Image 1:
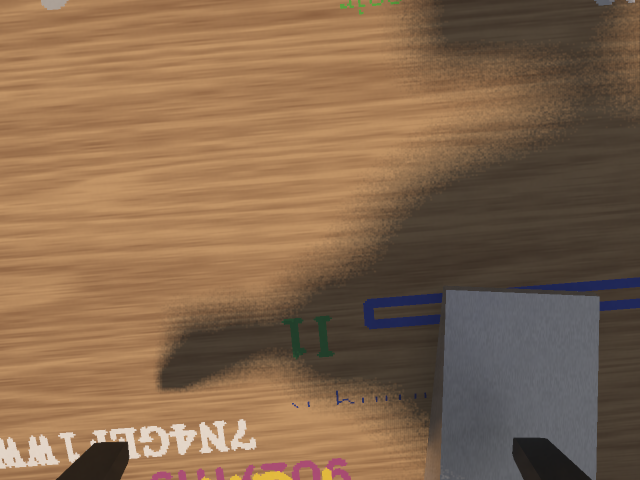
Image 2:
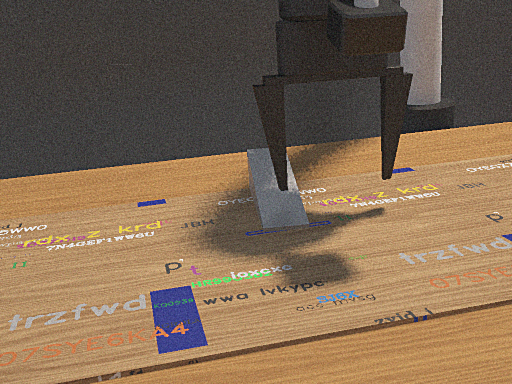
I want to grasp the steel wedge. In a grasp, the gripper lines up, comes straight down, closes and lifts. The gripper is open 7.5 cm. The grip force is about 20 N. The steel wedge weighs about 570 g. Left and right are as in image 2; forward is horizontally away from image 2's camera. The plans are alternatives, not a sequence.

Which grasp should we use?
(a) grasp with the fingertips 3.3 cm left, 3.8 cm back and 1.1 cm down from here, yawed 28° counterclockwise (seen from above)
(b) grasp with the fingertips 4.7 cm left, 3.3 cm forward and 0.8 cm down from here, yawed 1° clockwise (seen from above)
(b)

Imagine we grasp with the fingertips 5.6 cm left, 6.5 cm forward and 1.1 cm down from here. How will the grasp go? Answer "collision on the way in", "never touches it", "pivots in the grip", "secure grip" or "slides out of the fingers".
secure grip

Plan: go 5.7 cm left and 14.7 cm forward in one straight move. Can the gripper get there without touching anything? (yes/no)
no

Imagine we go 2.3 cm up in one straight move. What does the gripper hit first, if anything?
Nothing

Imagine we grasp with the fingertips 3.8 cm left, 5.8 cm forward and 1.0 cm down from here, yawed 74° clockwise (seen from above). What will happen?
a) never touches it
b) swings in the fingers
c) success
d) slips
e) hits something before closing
d

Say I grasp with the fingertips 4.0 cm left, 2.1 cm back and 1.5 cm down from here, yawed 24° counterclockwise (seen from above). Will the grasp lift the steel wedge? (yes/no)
no

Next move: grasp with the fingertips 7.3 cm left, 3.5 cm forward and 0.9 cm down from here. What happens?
A finger hits the steel wedge on the way in.

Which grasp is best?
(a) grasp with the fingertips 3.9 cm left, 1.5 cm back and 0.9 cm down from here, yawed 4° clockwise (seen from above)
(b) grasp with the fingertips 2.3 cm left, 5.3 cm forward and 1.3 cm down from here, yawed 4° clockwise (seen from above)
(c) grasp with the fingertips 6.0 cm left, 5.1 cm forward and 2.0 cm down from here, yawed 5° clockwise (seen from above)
(c)

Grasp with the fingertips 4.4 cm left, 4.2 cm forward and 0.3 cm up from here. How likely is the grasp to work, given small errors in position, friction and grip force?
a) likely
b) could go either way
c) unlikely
b

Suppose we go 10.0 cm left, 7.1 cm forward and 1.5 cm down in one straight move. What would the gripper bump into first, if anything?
The steel wedge

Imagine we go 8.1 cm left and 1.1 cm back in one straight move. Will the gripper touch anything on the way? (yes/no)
no
